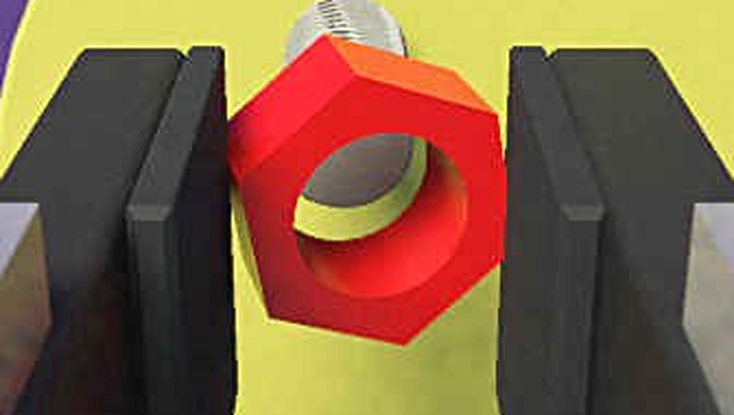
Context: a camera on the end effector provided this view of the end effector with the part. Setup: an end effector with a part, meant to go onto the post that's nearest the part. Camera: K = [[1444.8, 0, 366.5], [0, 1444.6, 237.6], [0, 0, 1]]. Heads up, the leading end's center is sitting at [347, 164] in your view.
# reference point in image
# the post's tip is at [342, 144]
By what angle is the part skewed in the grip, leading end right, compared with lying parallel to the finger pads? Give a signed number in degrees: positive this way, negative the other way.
-15

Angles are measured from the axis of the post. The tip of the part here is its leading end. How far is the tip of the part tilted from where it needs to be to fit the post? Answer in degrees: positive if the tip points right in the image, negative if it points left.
-15°

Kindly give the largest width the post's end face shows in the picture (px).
142 px

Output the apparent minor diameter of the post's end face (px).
132 px

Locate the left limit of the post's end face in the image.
[271, 141]

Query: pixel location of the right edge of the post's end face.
[413, 147]

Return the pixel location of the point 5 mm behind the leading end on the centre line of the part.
[367, 194]

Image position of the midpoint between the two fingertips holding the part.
[366, 225]

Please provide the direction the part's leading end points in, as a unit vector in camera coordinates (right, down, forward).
[-0.26, -0.42, 0.87]

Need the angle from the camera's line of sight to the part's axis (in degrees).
27°

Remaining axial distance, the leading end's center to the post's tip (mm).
4 mm

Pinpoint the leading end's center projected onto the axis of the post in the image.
[341, 164]
